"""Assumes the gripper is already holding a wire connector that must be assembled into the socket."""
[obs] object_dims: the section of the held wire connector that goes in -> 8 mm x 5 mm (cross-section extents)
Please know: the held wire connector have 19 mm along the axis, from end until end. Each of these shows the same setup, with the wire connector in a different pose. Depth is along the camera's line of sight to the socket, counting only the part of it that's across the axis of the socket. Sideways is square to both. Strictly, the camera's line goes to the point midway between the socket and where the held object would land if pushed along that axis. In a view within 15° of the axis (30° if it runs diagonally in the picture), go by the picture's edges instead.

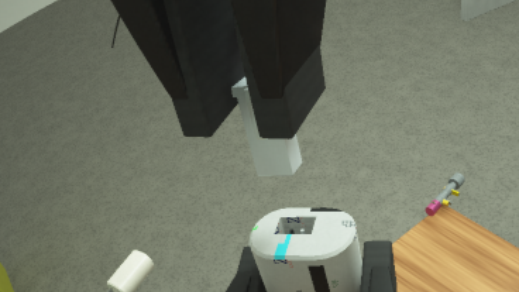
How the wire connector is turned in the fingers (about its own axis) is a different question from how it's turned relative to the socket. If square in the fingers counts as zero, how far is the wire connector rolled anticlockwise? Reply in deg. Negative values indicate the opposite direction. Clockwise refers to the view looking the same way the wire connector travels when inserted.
0
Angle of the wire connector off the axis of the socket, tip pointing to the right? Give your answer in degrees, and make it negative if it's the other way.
+1
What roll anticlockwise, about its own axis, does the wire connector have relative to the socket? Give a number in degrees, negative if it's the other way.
-7
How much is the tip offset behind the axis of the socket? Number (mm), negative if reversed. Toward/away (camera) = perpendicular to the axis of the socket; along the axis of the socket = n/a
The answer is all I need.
+1.8
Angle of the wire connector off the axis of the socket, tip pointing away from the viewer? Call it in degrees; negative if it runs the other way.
-9
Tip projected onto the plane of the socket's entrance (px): (293, 220)
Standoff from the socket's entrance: 13.6 mm

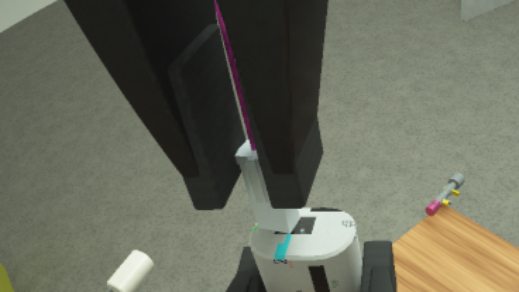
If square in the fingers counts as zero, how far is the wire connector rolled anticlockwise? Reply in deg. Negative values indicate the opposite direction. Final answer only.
-14
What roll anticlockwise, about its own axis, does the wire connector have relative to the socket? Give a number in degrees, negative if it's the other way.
-14
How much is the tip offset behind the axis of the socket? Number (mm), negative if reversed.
+1.7
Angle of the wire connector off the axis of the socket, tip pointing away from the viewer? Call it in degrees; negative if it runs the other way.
-1
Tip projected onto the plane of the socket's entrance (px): (280, 224)
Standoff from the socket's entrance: 0.2 mm

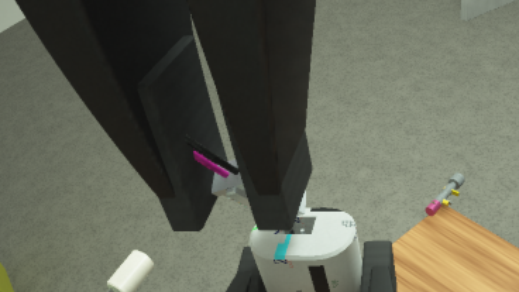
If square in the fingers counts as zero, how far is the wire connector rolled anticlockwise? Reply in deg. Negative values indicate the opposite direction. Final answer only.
+5
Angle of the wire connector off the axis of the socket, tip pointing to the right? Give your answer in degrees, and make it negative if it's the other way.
+28
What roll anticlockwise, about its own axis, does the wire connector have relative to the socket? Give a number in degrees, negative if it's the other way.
0
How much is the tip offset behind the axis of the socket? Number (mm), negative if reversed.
0.0
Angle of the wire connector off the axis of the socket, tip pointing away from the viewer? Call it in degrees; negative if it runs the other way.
+21
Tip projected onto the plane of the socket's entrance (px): (295, 225)
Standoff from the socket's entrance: 5.3 mm

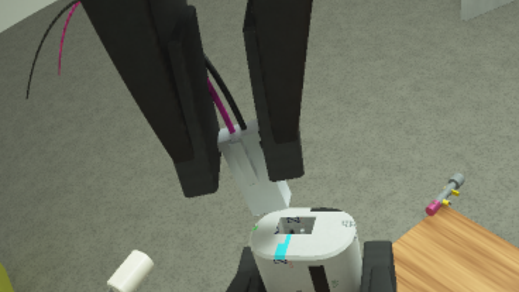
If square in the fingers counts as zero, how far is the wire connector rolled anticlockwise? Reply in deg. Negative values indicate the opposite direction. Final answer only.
-11
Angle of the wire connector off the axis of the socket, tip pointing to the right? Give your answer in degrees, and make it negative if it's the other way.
+8
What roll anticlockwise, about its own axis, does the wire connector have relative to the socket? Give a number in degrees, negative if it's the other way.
+7
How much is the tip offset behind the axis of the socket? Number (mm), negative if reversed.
+2.7
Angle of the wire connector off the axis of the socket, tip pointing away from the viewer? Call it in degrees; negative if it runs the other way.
-4
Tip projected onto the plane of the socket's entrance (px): (277, 222)
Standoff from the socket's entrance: 4.7 mm

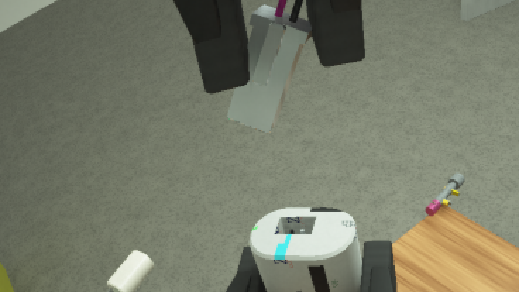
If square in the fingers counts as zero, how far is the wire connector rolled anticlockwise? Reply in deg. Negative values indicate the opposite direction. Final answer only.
-22
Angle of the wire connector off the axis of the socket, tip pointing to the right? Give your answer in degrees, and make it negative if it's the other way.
-26
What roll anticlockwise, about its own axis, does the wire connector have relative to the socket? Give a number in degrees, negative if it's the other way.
-1
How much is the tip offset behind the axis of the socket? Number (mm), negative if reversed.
-4.7
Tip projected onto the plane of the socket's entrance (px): (285, 243)
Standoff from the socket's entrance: 30.0 mm

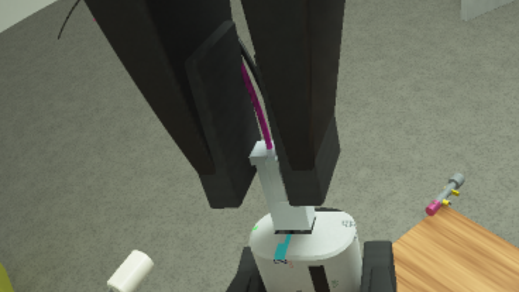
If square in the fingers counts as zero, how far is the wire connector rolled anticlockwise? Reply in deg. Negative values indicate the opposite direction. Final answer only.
0
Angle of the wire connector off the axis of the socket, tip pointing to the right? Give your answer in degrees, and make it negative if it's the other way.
+1
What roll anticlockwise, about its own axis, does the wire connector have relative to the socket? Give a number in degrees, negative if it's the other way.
0
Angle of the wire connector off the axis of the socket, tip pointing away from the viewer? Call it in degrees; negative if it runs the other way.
-1
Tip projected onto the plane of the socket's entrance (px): (296, 225)
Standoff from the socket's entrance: 0.7 mm

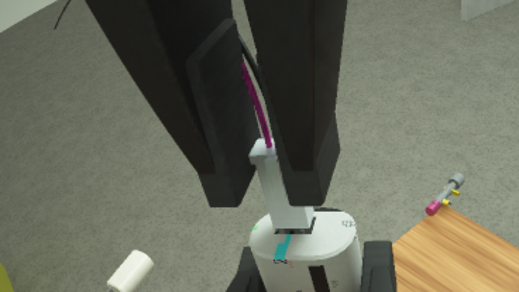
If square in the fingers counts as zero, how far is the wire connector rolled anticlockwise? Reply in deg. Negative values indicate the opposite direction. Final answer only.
0
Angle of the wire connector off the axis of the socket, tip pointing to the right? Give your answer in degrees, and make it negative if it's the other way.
0
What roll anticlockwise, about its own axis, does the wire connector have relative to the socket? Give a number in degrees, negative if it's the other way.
0
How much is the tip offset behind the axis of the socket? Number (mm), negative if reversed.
0.0
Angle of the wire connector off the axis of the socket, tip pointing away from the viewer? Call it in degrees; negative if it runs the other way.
0
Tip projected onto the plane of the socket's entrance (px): (295, 225)
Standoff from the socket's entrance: 1.1 mm
